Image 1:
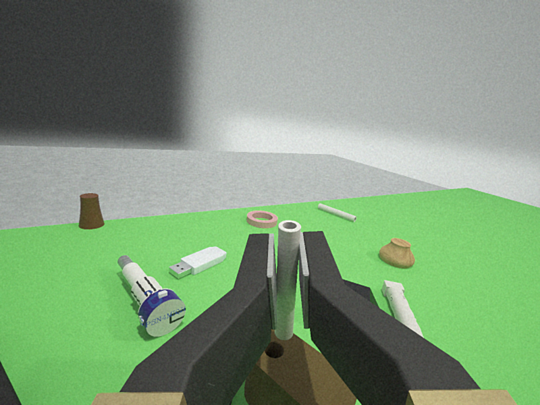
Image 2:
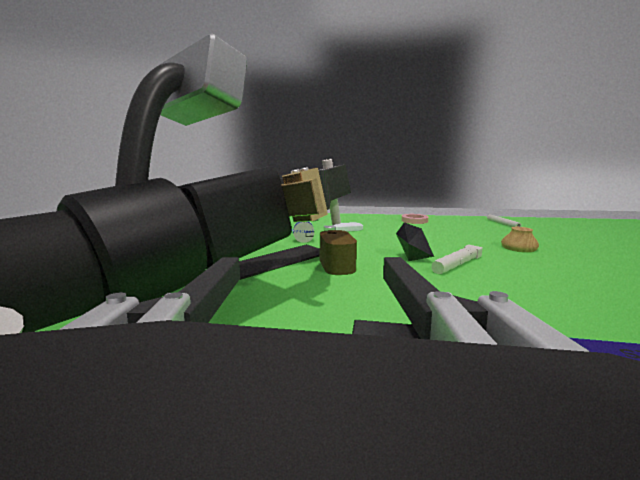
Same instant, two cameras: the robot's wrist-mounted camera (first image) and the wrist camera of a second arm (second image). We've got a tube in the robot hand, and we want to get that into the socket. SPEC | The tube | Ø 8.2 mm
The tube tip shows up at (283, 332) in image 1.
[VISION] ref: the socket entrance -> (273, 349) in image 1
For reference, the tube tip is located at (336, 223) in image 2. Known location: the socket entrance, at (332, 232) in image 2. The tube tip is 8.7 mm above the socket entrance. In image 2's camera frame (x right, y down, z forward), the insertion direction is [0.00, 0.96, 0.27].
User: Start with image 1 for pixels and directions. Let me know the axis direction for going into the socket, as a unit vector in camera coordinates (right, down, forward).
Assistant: [-0.12, 0.94, 0.32]
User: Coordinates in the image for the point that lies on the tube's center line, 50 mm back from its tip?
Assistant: (289, 237)
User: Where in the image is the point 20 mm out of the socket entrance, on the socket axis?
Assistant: (279, 313)
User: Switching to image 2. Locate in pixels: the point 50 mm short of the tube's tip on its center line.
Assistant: (327, 165)
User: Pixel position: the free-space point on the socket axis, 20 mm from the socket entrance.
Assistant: (332, 210)
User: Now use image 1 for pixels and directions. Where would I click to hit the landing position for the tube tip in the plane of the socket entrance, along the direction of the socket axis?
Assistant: (281, 347)
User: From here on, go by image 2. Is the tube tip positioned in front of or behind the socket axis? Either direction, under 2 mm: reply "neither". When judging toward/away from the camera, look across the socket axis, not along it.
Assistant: neither
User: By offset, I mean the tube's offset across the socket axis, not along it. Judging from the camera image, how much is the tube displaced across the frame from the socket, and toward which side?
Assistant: 3.8 mm toward the right
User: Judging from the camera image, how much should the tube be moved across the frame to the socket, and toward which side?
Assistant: 3.8 mm toward the left
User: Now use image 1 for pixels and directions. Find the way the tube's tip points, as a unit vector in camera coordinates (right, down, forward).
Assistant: [-0.01, 0.90, 0.43]
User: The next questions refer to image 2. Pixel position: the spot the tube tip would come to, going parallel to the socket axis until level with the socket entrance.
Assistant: (336, 233)
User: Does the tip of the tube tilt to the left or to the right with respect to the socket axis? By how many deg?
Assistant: Right, 9°
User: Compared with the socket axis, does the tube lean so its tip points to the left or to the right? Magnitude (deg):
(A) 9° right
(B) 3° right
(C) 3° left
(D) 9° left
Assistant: A
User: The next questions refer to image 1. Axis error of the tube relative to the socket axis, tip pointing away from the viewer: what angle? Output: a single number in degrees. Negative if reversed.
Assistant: 7
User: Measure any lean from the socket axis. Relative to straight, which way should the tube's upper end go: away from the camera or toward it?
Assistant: Its upper end should go away from the camera.
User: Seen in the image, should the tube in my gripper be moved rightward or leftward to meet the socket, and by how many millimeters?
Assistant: Leftward, 3.1 mm
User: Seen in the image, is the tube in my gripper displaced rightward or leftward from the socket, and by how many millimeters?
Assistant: Rightward, 3.1 mm
